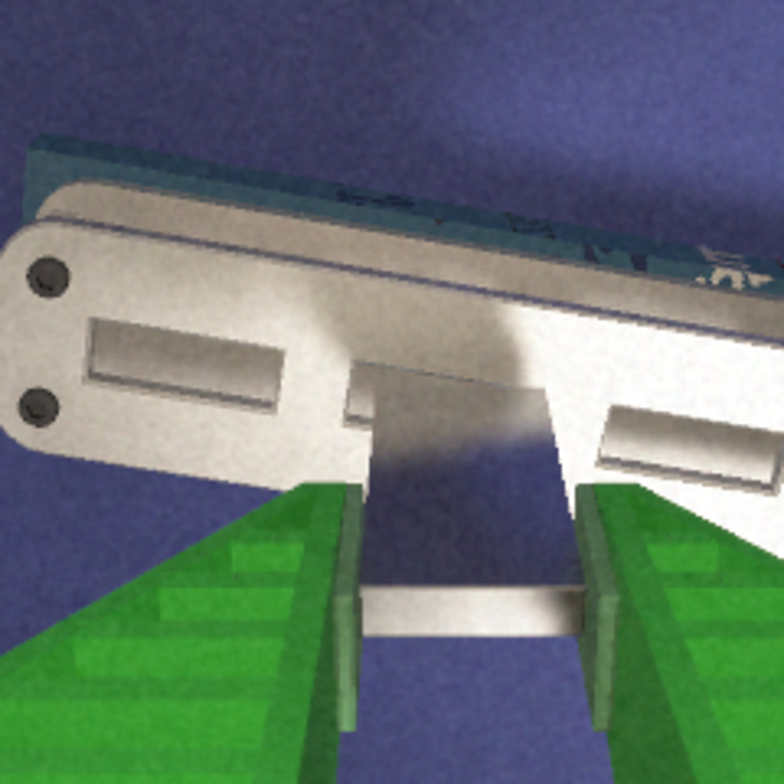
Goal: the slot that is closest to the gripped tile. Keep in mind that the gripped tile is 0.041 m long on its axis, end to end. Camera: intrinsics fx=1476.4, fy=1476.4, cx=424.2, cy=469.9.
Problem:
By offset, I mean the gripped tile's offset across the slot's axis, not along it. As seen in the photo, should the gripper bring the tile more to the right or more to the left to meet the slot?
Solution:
It should bring it more to the left.
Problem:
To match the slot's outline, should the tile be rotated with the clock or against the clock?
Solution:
with
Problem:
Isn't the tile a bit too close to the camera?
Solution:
Yes
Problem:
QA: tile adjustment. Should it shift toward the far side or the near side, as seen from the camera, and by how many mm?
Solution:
Far side, 2.2 mm
